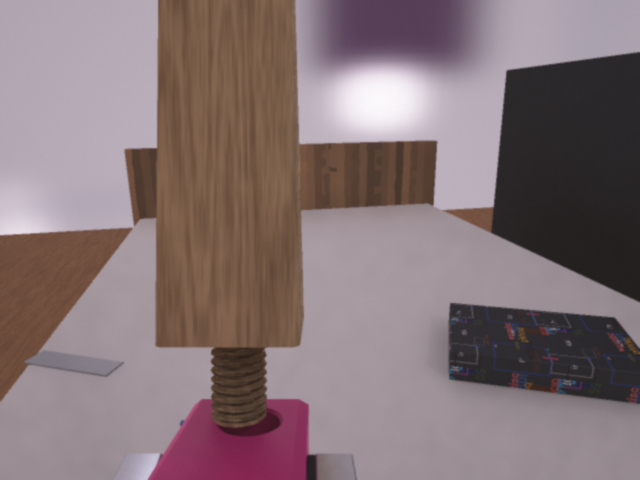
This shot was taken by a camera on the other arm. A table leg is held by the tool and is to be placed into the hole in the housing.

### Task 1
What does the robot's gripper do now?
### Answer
Move the table leg 1.9 mm right and 1.6 mm to the near side. Then slide it straight in.

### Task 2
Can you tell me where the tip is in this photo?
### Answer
(239, 416)

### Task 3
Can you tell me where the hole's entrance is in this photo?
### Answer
(250, 420)

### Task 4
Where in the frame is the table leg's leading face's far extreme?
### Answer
(239, 405)

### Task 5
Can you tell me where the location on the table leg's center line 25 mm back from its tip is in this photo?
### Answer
(238, 278)

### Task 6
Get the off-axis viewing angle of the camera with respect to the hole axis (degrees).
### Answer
65.3

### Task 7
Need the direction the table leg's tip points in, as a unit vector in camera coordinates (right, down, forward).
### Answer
[0.00, 1.00, 0.07]

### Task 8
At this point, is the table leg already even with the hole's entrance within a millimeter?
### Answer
Yes

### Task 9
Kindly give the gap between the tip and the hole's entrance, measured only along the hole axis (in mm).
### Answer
0.2

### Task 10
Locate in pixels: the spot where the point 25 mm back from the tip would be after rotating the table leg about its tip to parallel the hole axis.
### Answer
(238, 278)

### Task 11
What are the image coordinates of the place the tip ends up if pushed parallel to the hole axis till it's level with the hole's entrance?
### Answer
(239, 417)
